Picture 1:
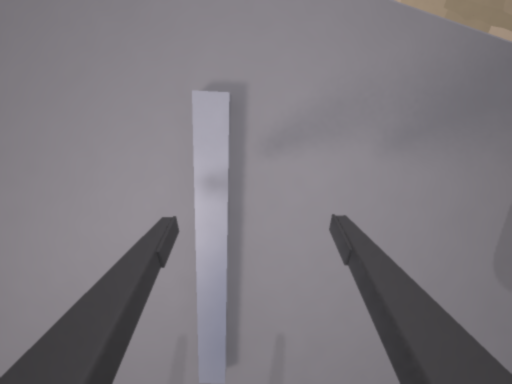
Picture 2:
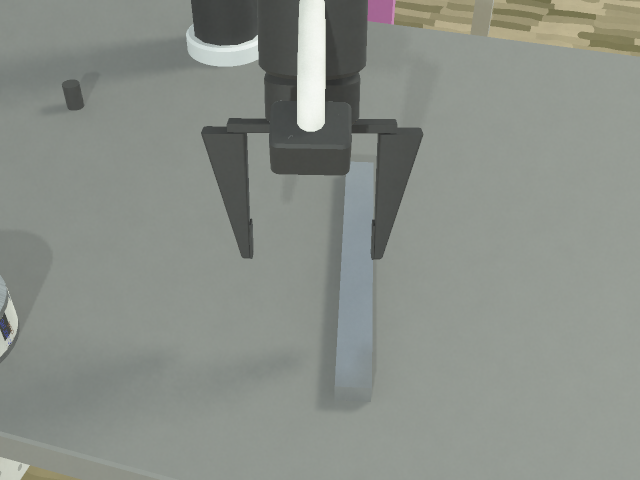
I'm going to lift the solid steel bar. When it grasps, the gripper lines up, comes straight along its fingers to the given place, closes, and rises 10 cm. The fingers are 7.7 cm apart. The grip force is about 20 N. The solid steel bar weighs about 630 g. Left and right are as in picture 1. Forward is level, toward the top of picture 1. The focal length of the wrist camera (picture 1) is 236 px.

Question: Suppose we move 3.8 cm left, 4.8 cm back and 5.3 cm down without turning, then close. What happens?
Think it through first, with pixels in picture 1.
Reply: Open fingertips: [154, 253] and [254, 252]
Their height above the table: 1.0 cm
Way in: clear.
The fingers overlap it by 0.6 cm from their tips.
Width at the pads: 2.3 cm
Once gripped, the pads press on it head-on.
Weight: about 630 g
Center of mass: [212, 258]
The pads can hold that.
Answer: It's held firmly, and lifts cleanly.
